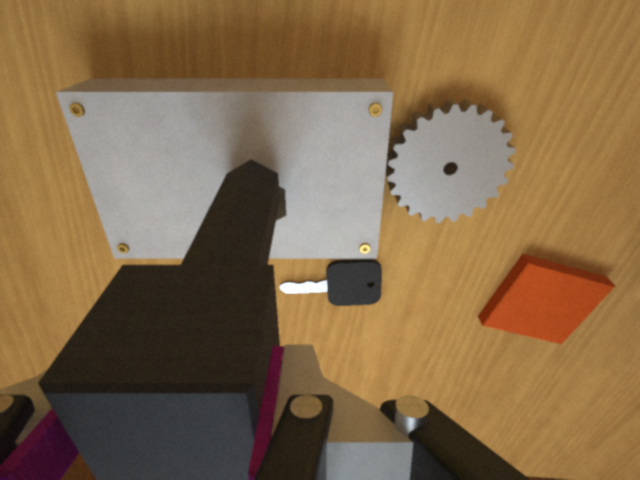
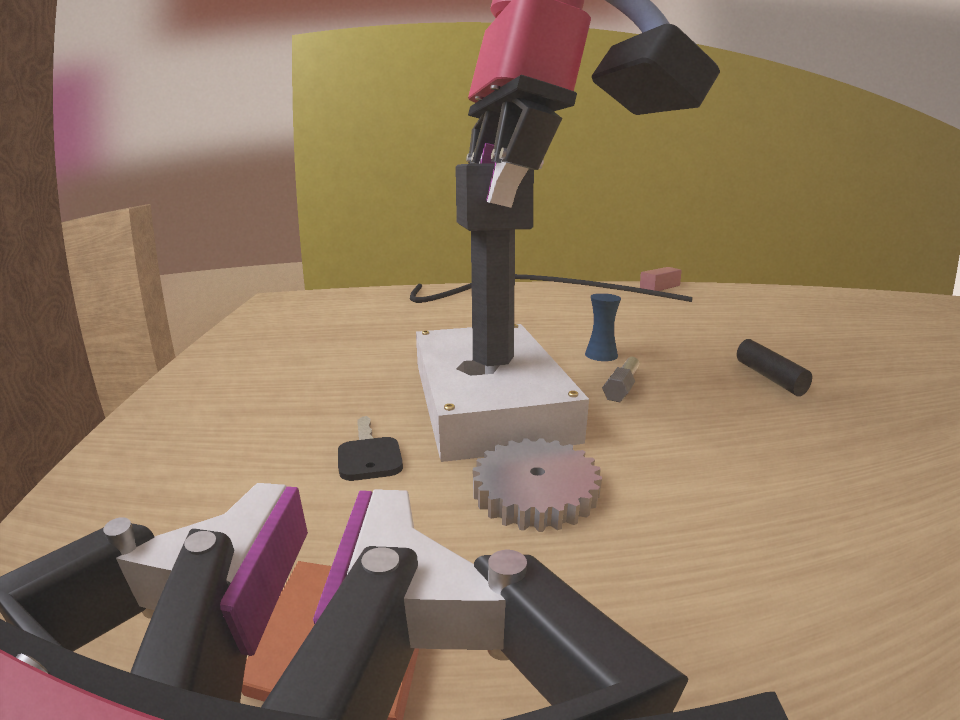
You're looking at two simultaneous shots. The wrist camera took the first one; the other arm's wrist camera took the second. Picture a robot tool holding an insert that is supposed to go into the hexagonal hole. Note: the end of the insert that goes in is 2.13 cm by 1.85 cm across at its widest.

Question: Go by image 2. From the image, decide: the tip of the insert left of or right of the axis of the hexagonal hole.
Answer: right
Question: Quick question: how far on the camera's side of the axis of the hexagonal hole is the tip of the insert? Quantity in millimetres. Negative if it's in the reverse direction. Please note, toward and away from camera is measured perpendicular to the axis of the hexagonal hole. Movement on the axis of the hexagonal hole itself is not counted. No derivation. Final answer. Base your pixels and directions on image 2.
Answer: -2.9
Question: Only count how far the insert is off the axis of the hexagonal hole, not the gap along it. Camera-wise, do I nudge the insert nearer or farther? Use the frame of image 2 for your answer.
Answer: nearer
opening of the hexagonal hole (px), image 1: (260, 202)
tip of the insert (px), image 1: (253, 186)
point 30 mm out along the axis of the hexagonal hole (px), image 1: (248, 246)
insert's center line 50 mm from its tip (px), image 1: (226, 270)
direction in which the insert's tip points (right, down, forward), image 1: [0.00, -0.54, 0.84]
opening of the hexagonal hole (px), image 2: (478, 367)
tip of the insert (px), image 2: (493, 358)
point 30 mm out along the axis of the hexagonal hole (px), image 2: (477, 309)
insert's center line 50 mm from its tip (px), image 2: (493, 260)
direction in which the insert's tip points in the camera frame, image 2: [0.01, 0.93, 0.37]
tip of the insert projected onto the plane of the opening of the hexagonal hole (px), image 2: (493, 364)
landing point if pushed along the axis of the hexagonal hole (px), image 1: (255, 183)
